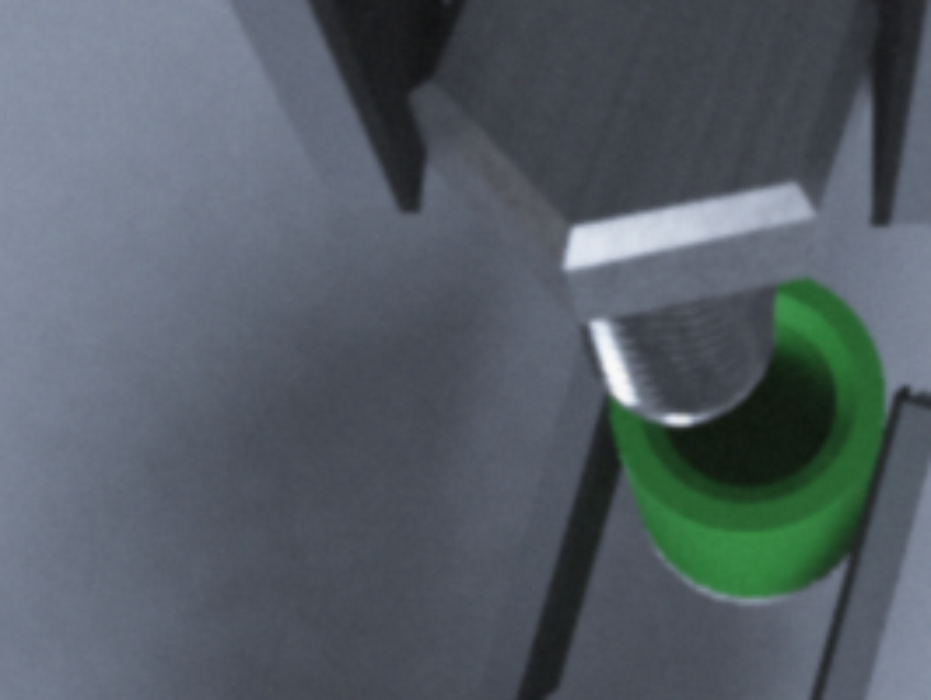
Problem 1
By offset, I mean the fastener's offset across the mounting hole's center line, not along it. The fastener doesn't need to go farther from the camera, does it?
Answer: Yes, it does.
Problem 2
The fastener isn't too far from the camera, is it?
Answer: No, it isn't.
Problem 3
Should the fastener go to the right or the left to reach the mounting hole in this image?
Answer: The right
